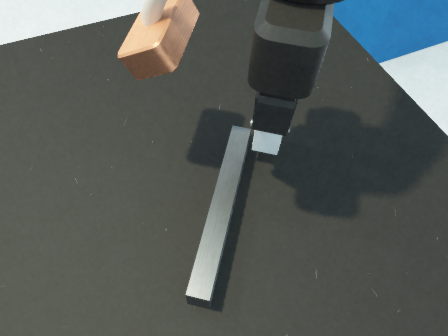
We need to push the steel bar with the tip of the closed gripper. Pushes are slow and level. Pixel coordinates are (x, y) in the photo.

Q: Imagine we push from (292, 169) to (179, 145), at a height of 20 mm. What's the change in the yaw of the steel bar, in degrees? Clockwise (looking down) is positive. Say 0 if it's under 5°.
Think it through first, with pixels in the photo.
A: In the photo, it goes mostly left.
The center of mass is at (222, 208).
The push's line passes above the center of mass.
Pushing left, above the center of mass, turns it counterclockwise.
Answer: -43
